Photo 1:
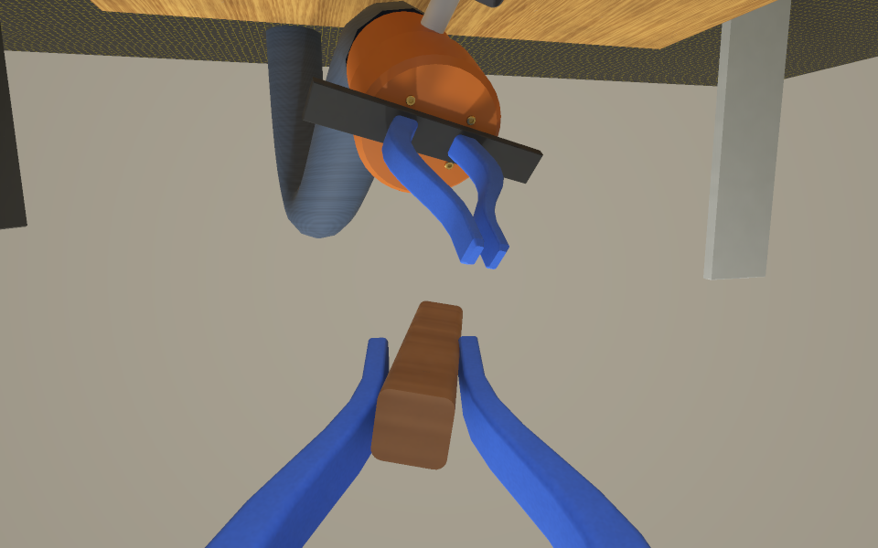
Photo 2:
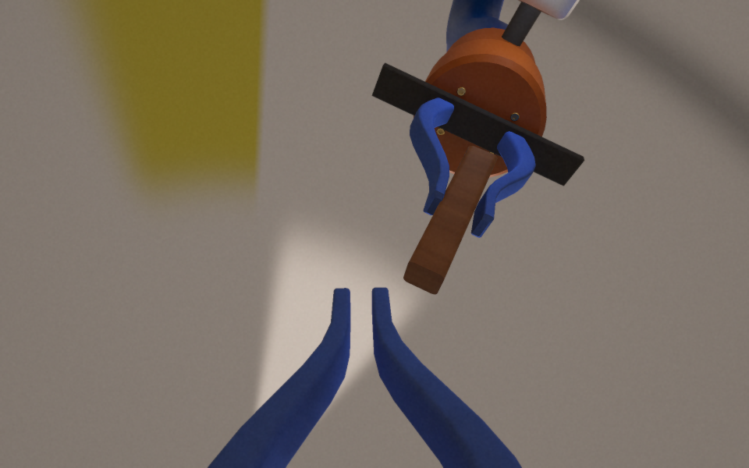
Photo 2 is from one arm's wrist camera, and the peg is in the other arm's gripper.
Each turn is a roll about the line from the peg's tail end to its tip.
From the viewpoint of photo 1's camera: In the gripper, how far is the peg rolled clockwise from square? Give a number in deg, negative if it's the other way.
9
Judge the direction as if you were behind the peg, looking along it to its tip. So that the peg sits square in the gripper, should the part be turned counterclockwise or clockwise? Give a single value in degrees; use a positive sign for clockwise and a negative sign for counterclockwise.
-9
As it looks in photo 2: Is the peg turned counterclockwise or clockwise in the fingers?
Counterclockwise
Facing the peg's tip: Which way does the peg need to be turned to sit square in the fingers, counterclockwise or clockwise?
Clockwise
